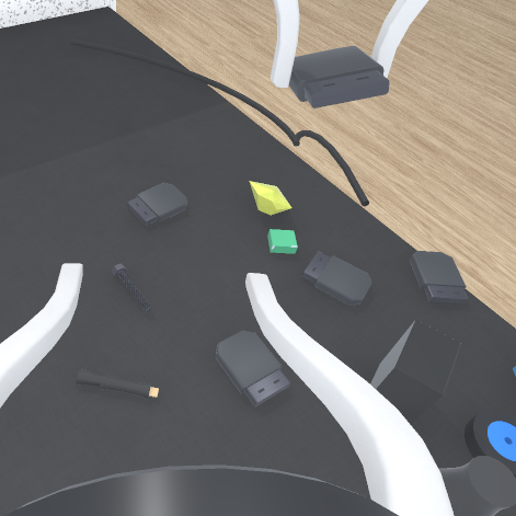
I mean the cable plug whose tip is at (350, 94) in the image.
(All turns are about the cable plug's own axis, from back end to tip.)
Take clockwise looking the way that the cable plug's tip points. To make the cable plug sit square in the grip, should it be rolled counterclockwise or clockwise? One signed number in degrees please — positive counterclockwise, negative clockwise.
15
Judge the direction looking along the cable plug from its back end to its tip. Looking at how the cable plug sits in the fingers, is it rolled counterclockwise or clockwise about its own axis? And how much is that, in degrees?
15 degrees clockwise
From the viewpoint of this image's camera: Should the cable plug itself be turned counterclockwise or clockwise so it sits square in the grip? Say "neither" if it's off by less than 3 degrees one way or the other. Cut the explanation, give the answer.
clockwise
